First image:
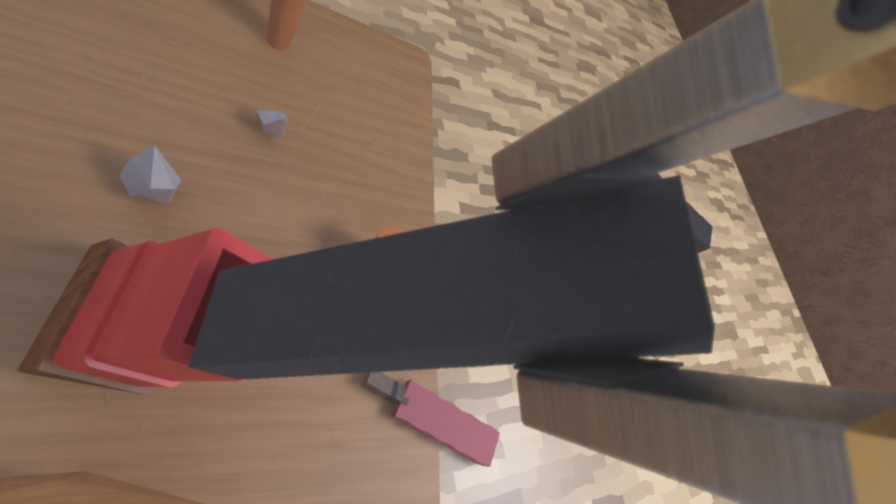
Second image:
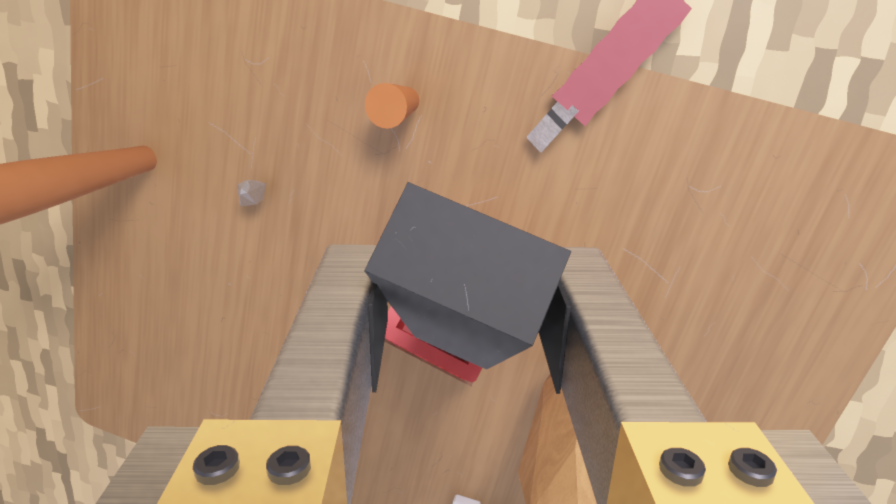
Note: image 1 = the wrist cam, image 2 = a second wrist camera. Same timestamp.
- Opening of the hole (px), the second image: (442, 324)

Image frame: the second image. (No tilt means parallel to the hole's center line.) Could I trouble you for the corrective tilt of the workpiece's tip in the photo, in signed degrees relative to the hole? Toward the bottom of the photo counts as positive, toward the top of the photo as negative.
-4°

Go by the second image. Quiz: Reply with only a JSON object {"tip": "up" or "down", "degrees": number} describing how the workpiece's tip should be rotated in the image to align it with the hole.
{"tip": "up", "degrees": 4}
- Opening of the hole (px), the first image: (230, 304)
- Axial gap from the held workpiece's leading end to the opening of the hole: 3.1 mm

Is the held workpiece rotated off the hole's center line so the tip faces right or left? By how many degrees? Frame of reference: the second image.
Right, 1°

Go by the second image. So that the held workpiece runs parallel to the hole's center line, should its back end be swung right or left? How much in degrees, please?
Right, 1°
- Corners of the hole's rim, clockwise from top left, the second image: (417, 284), (489, 321), (468, 364), (395, 327)

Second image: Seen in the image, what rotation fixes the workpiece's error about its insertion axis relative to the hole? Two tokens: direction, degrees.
clockwise 3

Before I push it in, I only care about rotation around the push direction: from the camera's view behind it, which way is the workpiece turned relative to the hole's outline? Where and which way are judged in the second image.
Counterclockwise
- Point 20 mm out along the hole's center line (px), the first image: (270, 298)
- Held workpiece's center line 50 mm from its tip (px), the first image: (353, 308)

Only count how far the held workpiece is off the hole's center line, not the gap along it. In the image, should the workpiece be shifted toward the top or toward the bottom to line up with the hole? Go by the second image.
Toward the top
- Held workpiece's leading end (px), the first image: (228, 325)
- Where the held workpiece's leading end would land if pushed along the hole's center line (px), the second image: (459, 332)
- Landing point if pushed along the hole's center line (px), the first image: (222, 325)
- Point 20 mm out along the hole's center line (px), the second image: (442, 322)
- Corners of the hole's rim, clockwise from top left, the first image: (223, 247), (268, 272), (237, 361), (183, 342)
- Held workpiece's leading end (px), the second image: (459, 332)

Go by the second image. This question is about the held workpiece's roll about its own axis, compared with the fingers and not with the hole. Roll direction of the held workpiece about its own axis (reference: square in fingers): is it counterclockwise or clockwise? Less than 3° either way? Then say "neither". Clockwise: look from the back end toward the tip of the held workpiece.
Clockwise

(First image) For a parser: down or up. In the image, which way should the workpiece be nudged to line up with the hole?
up

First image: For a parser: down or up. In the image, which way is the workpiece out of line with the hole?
down
